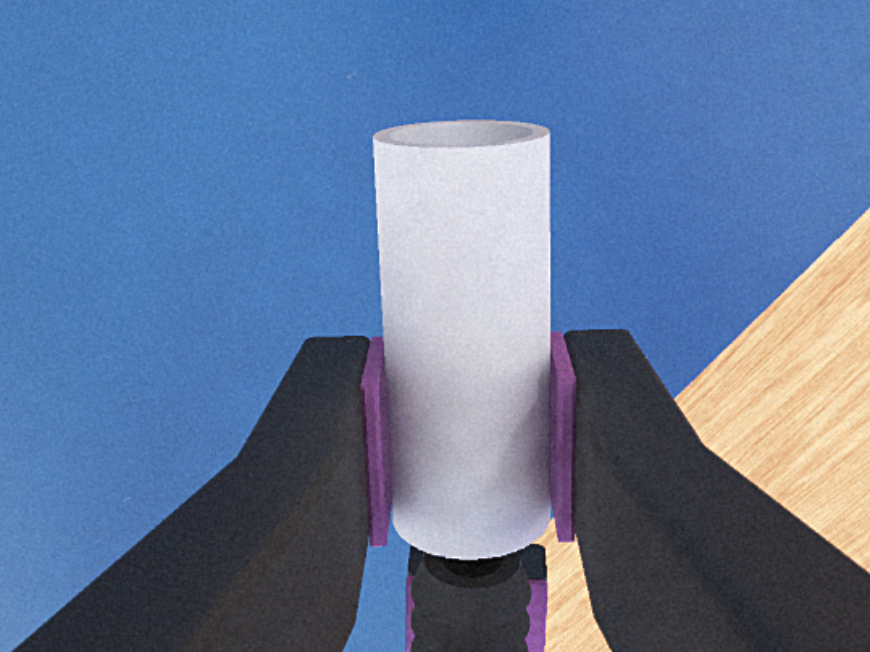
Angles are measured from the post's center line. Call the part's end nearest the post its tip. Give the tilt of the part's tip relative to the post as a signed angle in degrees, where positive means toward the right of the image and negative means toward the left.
+3°
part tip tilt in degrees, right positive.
3
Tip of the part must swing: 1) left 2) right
1
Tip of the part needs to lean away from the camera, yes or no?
Yes
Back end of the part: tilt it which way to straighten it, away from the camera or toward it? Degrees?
Toward the camera, 3°
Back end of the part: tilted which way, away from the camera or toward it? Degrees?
Away from the camera, 3°
